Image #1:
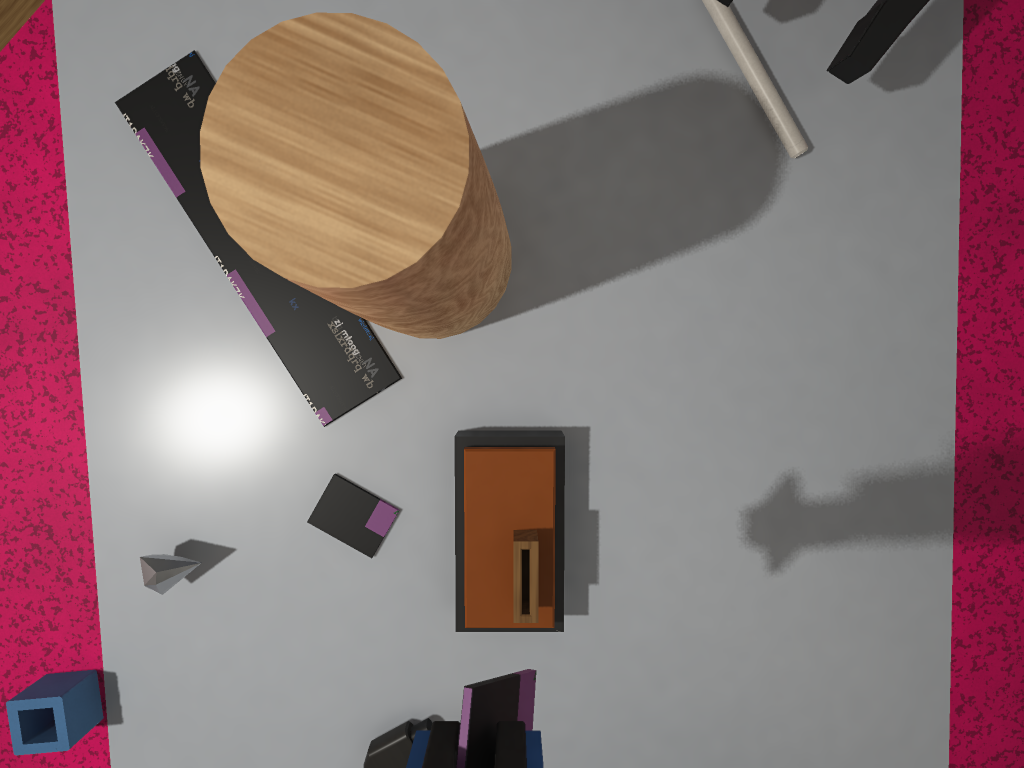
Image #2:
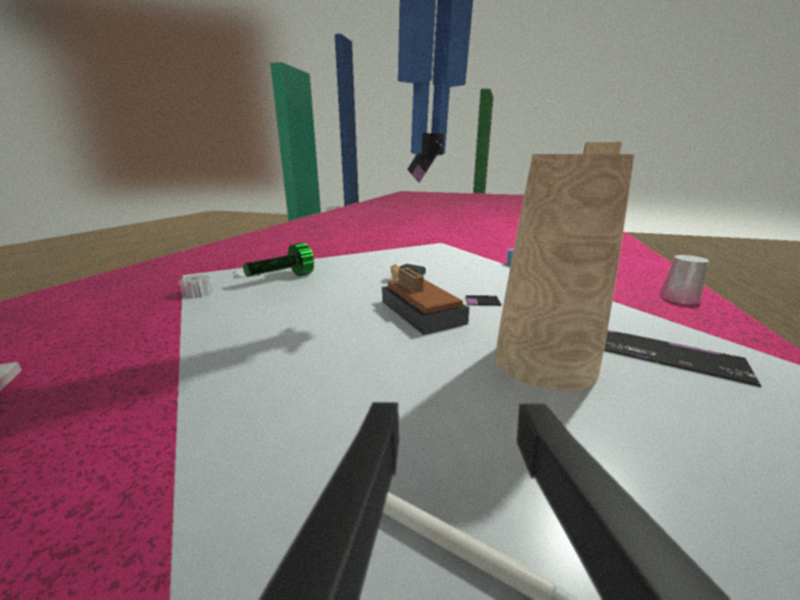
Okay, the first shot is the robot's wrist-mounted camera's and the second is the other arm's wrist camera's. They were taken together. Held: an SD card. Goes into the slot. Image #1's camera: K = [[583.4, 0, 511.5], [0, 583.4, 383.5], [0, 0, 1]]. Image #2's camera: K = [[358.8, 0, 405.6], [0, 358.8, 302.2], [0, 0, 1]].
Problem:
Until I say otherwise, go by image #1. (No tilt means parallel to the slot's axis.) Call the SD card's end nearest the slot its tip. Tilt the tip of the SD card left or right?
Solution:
Left

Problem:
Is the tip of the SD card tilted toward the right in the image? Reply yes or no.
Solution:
yes

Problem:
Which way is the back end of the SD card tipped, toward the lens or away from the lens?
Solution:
Toward the lens

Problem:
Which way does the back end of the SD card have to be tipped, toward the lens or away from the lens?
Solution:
Away from the lens

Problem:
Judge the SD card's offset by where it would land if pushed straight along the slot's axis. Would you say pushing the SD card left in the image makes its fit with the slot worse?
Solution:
Yes
